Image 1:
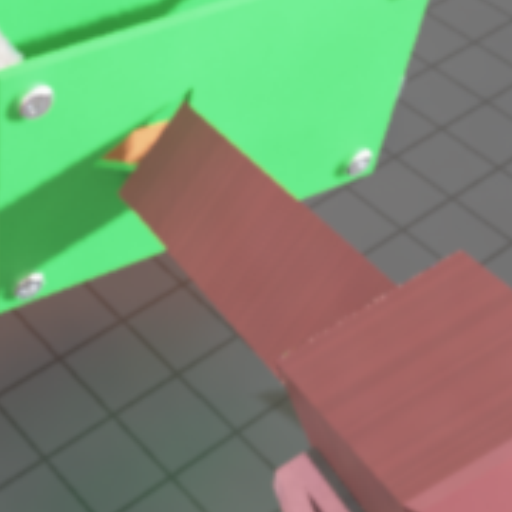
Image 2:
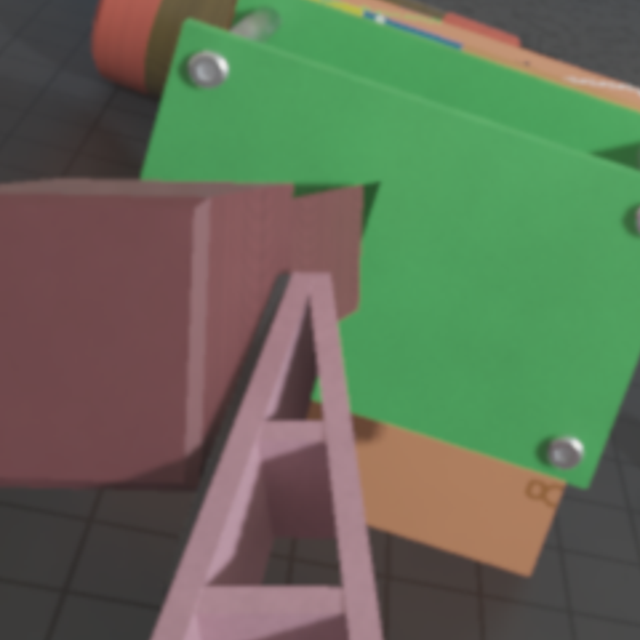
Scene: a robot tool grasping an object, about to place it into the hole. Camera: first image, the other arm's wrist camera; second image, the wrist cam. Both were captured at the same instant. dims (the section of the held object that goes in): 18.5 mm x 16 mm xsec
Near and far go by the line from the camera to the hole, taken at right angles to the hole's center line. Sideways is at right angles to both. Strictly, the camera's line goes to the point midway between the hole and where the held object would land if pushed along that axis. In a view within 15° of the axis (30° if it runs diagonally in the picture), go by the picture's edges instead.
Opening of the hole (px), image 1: (155, 143)
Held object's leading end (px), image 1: (173, 160)
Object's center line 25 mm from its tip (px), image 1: (248, 234)
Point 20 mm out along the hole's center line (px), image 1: (223, 224)
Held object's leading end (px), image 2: (325, 245)
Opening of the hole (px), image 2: (325, 227)
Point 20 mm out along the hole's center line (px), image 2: (290, 284)
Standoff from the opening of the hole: 3.8 mm
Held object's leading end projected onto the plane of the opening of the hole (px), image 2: (331, 235)
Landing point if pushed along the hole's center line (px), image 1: (161, 145)

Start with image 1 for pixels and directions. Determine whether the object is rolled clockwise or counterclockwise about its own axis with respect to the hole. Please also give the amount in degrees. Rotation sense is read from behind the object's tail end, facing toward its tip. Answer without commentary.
Counterclockwise, 19.0 deg

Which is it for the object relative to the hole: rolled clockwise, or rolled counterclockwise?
Counterclockwise

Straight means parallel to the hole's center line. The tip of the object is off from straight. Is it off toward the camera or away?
away

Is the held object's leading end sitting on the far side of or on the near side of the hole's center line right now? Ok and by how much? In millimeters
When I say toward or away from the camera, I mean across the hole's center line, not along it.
Far side, 1.4 mm

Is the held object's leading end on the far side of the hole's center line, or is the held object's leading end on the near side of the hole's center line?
Far side

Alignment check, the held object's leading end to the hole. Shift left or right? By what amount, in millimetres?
Left, 0.6 mm

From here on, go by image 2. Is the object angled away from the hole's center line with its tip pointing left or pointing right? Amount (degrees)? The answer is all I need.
Right, 10.5 deg
